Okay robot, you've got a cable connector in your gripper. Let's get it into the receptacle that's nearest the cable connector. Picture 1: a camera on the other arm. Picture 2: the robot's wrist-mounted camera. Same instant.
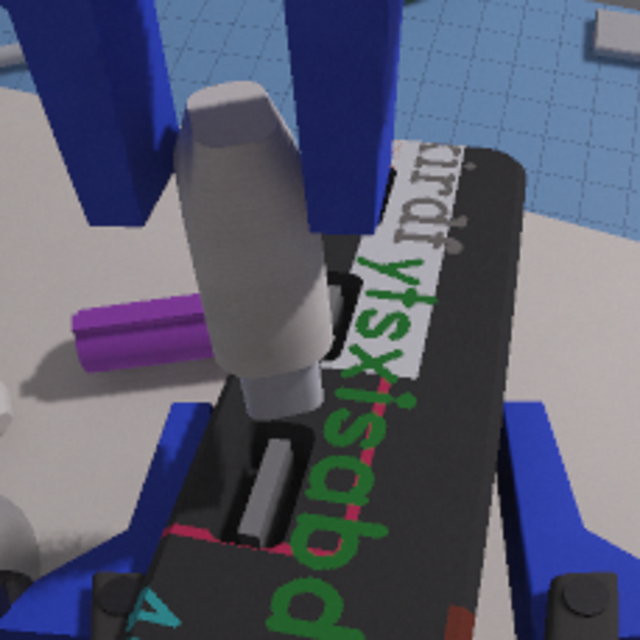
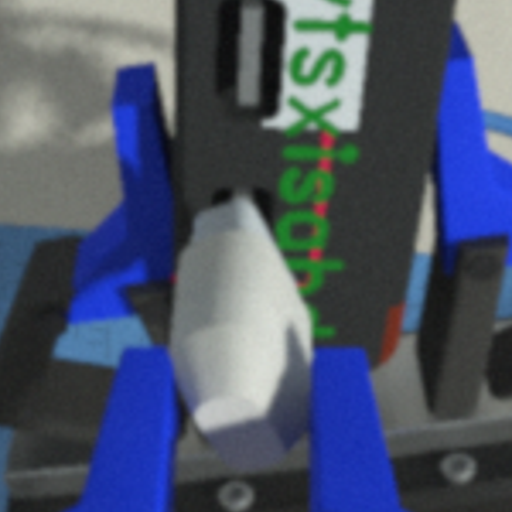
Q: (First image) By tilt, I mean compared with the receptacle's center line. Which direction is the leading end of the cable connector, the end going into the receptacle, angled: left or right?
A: right
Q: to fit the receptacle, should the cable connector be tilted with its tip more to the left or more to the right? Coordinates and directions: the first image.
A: left
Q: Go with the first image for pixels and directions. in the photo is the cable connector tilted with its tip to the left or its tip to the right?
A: right
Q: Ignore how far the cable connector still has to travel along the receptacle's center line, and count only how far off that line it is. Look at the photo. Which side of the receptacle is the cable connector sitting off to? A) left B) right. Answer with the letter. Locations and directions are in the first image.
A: B
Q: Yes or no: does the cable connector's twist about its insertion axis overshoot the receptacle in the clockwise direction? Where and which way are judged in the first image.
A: No
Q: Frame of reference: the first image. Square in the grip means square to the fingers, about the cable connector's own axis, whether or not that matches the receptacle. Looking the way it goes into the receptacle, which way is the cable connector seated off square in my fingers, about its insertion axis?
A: Counterclockwise
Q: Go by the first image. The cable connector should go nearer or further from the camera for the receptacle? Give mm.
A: Nearer, 5.9 mm.
